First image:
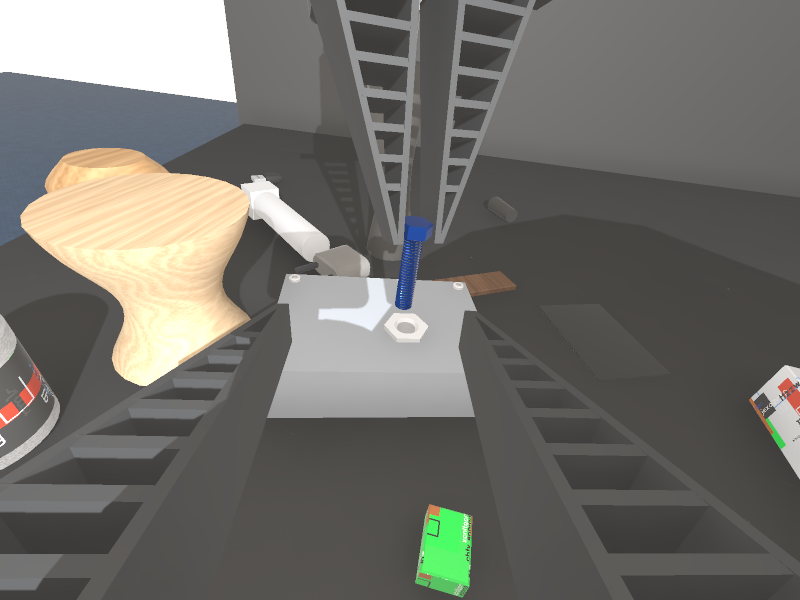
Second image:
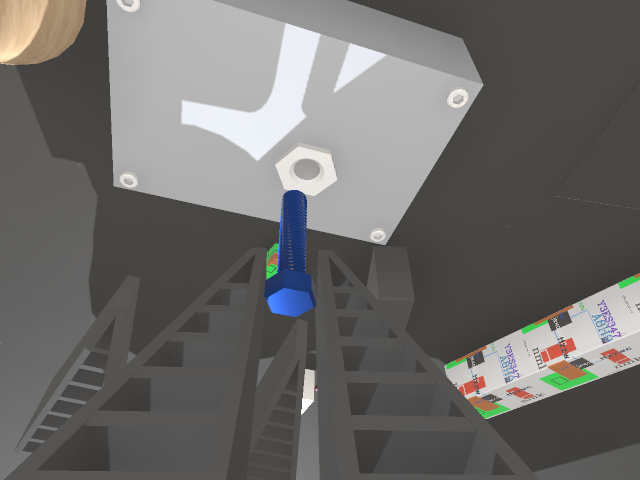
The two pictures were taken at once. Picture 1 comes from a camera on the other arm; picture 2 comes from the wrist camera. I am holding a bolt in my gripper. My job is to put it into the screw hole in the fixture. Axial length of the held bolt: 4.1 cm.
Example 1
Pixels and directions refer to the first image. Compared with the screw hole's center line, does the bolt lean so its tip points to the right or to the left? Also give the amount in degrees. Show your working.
Tip at (403, 305)
30 mm back along its center line: (412, 245)
If it were straight, that would be at (412, 246)
The difference has a component of 0.4 px to the right
At about 2.44 px/mm, that's 0.4 / 2.44 = 0.2 mm
Its rear end leans asin(0.2 / 30) = 0° that way
=> 0 degrees
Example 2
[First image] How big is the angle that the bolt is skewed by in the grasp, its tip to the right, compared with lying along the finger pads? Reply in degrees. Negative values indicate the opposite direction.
0
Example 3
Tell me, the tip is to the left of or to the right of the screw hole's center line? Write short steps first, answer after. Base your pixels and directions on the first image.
Tip at (403, 305), screw hole at (406, 325)
Gap along the axis ≈ 12.9 mm
Pushed straight in, it lands at (399, 326)
Its miss has a component of 6.3 px to the left
Scale that way ≈ 2.09 px/mm
Offset = 6.3 / 2.09 = 3.0 mm
=> left
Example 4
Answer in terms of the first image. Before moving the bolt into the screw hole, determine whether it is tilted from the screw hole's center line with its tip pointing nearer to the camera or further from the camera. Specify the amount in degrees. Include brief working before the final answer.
Tip at (403, 305)
30 mm back along its center line: (412, 245)
If it were straight, that would be at (412, 246)
The difference has a component of 1.3 px further from the camera
At about 1.13 px/mm, that's 1.3 / 1.13 = 1.2 mm
Its rear end leans asin(1.2 / 30) = 2° that way, so its tip points nearer to the camera
=> 2 degrees nearer
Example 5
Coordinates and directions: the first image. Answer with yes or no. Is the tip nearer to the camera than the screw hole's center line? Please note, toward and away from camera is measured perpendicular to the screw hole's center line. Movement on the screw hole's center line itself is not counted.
yes
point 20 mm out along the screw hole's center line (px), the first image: (412, 291)
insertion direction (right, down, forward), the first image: [-0.12, 0.80, 0.58]
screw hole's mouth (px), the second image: (306, 172)
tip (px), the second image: (294, 198)
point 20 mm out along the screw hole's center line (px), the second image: (304, 214)
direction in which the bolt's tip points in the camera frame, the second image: [-0.01, -0.71, 0.70]
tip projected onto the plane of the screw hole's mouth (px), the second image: (296, 172)
